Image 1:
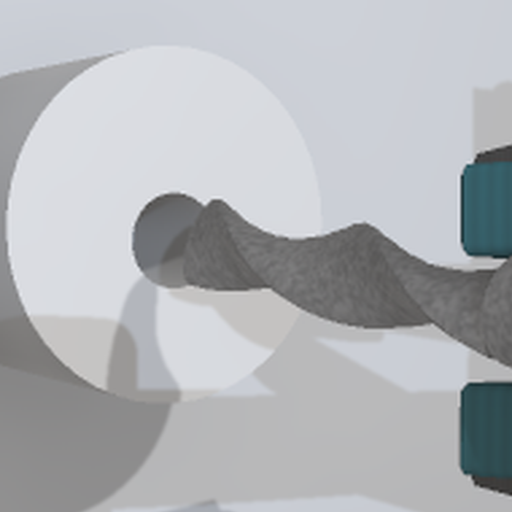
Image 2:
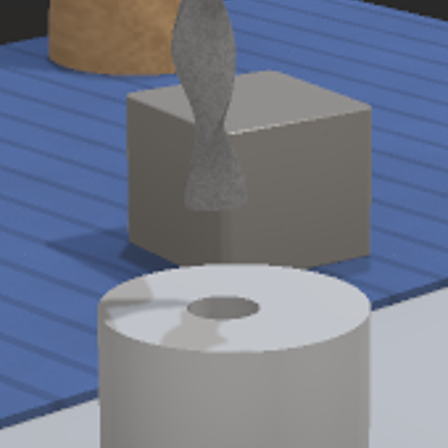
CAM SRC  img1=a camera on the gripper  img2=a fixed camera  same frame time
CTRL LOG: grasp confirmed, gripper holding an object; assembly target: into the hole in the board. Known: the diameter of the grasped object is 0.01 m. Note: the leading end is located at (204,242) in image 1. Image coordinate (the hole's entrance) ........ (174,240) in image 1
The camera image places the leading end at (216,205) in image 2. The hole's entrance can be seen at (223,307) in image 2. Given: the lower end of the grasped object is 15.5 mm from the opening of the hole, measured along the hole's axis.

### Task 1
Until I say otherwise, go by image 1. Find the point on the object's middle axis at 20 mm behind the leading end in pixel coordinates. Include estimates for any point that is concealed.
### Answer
(315,265)
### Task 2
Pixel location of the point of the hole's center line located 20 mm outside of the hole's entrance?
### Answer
(263,245)
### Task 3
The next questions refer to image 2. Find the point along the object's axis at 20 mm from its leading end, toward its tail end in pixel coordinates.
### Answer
(206,85)
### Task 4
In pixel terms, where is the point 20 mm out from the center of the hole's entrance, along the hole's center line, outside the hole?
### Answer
(222,186)
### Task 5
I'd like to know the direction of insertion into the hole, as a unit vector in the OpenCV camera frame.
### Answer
[-0.02, 0.95, 0.33]
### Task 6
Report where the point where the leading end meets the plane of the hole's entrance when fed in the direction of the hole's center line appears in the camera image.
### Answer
(217,298)
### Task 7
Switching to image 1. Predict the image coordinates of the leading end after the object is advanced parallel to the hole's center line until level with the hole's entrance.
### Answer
(139,238)
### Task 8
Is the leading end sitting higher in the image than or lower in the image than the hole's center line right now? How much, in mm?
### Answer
0.0 mm
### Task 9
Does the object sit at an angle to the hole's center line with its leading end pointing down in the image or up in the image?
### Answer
Up
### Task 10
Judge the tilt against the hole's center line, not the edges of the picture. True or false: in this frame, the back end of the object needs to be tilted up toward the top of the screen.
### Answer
True
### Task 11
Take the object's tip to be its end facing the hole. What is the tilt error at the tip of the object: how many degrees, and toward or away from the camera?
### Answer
4° toward the camera
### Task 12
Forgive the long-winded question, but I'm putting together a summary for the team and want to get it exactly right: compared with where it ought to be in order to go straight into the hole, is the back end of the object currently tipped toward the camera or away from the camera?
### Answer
Away
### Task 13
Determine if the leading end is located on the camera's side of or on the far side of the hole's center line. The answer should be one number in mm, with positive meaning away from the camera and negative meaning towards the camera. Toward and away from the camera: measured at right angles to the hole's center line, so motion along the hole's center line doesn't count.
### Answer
-4.8
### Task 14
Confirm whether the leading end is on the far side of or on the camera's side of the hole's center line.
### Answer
Camera's side
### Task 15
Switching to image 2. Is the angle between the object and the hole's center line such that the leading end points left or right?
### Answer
Right
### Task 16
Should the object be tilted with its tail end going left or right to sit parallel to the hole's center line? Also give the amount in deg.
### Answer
4 degrees right
